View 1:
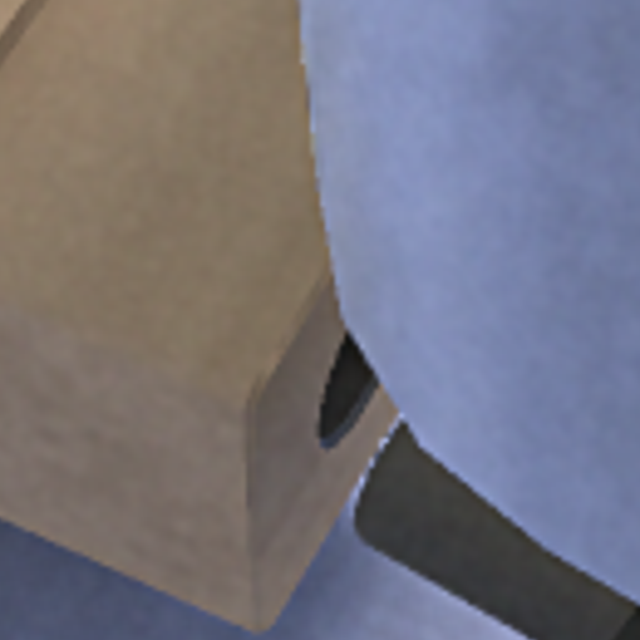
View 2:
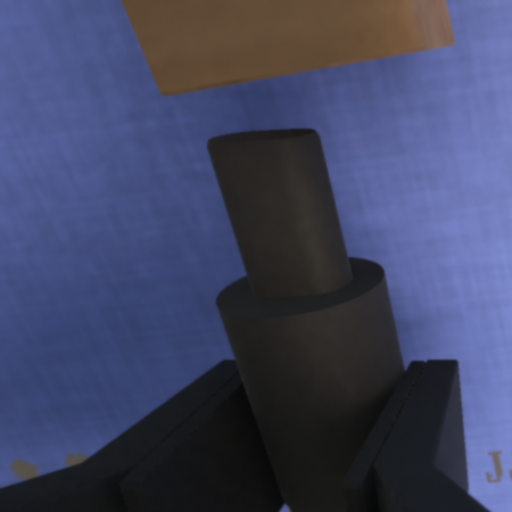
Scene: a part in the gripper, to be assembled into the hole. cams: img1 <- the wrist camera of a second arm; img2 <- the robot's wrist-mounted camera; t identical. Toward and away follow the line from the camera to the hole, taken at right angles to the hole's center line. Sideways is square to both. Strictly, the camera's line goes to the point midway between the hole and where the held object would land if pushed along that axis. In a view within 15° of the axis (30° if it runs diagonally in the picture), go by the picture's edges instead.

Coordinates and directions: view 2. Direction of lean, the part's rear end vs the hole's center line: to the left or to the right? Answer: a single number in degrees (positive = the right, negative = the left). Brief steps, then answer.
Tip at [262, 135]
30 mm back along its center line: [323, 359]
If it were straight, that would be at [344, 359]
The difference has a component of 20.9 px to the left
At about 7.82 px/mm, that's 20.9 / 7.82 = 2.7 mm
Its rear end leans asin(2.7 / 30) = 5° that way, so its tip points to the right
=> -5

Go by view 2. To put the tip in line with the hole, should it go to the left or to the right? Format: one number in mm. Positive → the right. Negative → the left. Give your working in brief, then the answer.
Tip at [262, 135], hole at [326, 67]
Gap along the axis ≈ 5.8 mm
Pushed straight in, it lands at [243, 82]
Its miss has a component of 84.1 px to the left
Scale that way ≈ 9.19 px/mm
Offset = 84.1 / 9.19 = 9.2 mm
=> 9.2

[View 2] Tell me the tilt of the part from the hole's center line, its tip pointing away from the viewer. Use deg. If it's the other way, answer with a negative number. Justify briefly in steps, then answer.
Tip at [262, 135]
30 mm back along its center line: [323, 359]
If it were straight, that would be at [344, 359]
The difference has a component of 5.4 px away from the viewer
At about 2.84 px/mm, that's 5.4 / 2.84 = 1.9 mm
Its rear end leans asin(1.9 / 30) = 4° that way, so its tip points toward the viewer
=> -4

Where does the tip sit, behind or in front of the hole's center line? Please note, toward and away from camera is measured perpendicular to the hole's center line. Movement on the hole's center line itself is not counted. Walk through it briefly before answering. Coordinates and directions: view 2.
View 2: tip at [262, 135], hole at [326, 67]
View 1: tip at [421, 430], hole at [386, 318]
Let g be the gap along the axis, d the offset away from view 2's camera, and s the offset to the right in view 2
s ≈ -9.2 mm
In view 2 it looks 5.8 mm out along the axis: 1.0 g = 5.8
In view 1 it looks 4.2 mm across the axis (down is positive): 0.8 d - 0.6 s = 4.2
Solving: g = 5.8 mm, d = -1.6 mm
=> in front

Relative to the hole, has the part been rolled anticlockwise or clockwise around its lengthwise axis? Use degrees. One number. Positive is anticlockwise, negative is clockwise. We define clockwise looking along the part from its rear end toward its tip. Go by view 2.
2

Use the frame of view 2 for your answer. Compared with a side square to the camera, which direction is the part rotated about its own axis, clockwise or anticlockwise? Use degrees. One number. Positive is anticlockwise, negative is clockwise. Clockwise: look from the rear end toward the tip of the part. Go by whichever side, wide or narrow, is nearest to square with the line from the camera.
26
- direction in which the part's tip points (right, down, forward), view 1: [-0.84, -0.49, 0.24]
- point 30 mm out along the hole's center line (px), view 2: [397, 297]
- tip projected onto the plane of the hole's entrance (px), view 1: [313, 383]
